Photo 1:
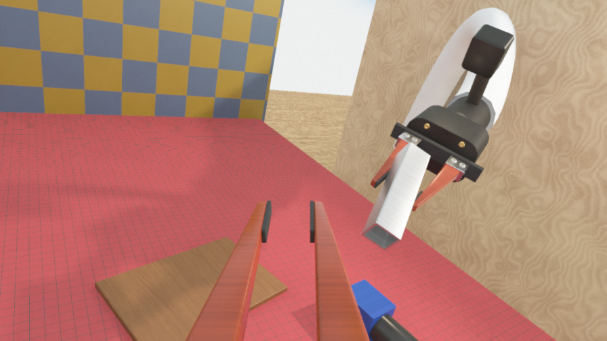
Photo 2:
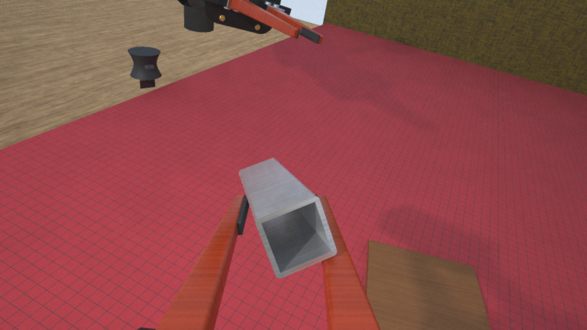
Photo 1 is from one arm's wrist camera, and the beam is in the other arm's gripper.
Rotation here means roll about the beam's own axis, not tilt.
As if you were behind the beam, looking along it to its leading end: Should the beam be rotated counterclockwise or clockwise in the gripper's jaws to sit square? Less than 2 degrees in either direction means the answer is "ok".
clockwise

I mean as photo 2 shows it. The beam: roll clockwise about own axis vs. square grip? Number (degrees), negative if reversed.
-19
